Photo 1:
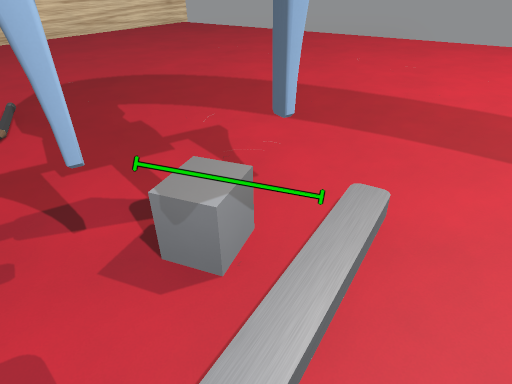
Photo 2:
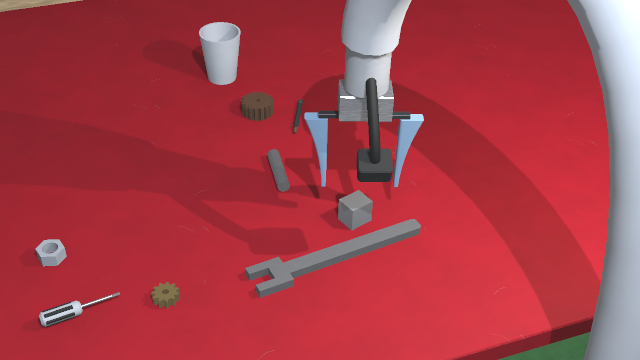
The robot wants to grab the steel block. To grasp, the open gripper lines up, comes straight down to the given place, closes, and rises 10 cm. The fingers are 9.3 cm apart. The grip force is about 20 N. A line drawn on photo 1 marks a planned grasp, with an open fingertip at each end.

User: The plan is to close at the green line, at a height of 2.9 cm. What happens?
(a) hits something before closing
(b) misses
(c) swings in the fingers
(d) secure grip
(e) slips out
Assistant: d
